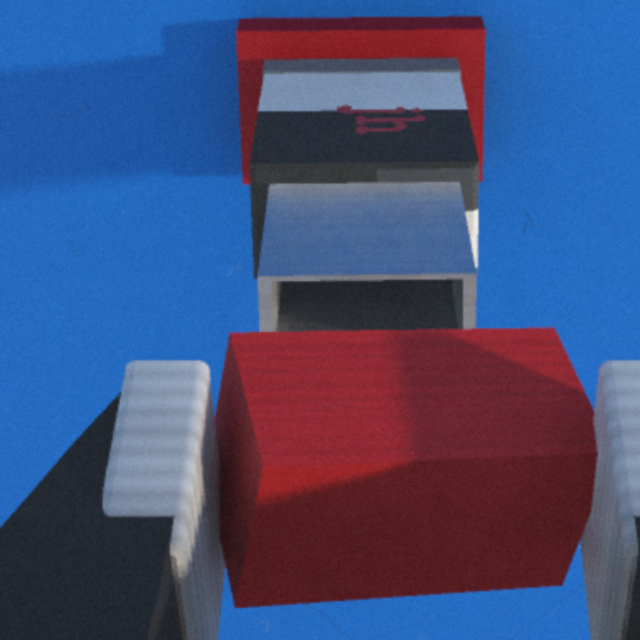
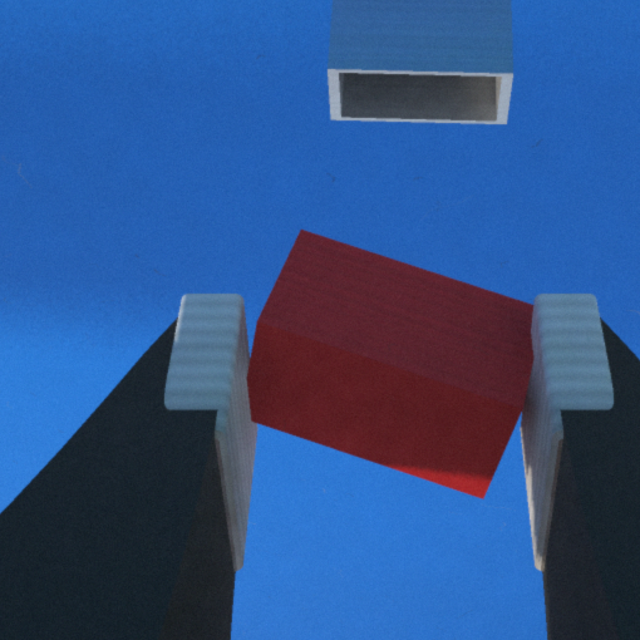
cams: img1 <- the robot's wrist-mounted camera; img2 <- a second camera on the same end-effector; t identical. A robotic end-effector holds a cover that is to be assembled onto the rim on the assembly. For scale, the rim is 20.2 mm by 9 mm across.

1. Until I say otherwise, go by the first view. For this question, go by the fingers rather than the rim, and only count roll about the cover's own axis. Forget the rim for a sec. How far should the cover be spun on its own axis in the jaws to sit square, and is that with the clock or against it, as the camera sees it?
12 degrees against the clock

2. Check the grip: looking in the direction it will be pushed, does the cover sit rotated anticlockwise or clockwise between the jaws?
It sits rotated clockwise between the jaws.

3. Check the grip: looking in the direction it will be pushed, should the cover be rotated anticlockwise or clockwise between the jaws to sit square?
It should be rotated anticlockwise between the jaws.

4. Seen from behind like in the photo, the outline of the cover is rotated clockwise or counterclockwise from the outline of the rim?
clockwise

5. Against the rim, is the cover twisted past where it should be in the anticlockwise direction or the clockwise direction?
clockwise

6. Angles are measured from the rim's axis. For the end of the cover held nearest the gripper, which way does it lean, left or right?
right

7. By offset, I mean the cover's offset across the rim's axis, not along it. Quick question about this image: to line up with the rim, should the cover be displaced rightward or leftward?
It should be displaced leftward.

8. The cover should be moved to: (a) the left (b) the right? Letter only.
a

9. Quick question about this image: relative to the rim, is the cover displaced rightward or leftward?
It's displaced rightward.

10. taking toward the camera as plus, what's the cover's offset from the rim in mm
+4.8 mm

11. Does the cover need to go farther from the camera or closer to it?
Farther from the camera, by 4.8 mm.

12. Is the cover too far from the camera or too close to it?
Too close to the camera, by 4.8 mm.

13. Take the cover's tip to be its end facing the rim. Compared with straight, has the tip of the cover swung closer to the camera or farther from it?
closer
